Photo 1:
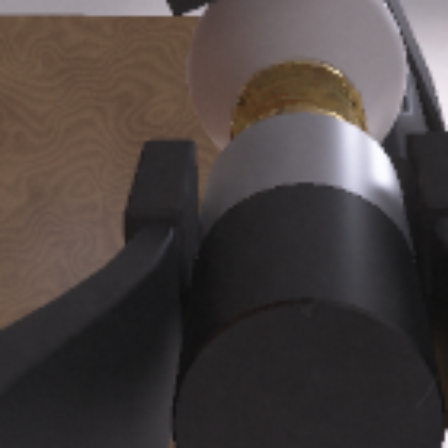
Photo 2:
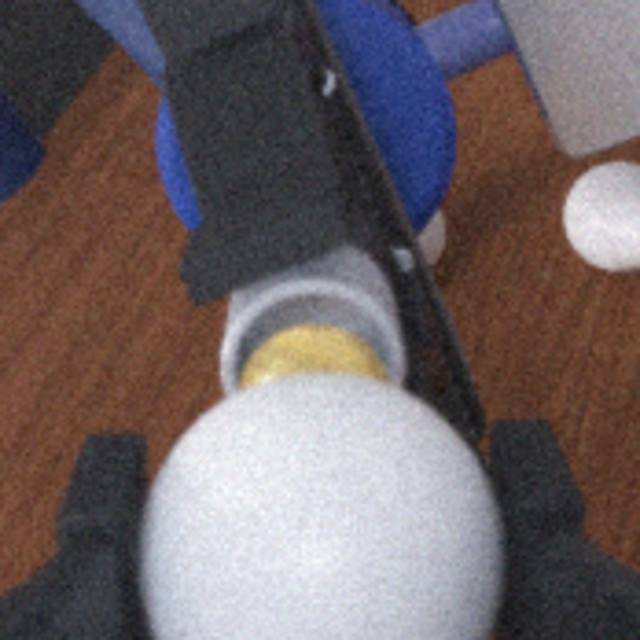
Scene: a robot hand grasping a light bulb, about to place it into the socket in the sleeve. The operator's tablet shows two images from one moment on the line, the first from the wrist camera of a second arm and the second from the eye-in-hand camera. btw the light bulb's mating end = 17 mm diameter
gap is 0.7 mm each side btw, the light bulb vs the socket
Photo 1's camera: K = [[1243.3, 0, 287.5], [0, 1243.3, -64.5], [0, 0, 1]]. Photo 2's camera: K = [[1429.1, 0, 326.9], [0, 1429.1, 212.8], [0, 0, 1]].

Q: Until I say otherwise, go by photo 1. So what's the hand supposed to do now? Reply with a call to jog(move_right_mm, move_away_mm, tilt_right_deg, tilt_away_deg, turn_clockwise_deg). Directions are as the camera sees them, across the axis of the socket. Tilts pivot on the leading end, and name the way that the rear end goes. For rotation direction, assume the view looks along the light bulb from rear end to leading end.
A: jog(0.1, 0.0, 0, 0, 0)

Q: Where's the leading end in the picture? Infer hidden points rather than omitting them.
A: (300, 177)

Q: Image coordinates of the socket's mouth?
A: (302, 203)

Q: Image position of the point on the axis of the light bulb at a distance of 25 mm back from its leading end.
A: (298, 97)

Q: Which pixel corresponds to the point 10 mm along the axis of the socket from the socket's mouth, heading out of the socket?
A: (301, 166)

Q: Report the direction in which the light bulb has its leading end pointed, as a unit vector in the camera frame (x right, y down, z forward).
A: [0.00, 0.23, -0.97]

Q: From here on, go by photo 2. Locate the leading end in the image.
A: (314, 393)

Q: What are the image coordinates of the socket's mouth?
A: (313, 369)

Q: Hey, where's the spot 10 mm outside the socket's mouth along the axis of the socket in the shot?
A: (314, 402)

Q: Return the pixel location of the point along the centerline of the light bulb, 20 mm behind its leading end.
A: (317, 472)

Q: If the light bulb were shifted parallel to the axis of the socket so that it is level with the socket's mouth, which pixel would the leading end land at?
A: (313, 370)

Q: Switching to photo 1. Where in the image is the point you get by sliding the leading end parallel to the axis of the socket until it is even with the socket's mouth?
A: (301, 204)
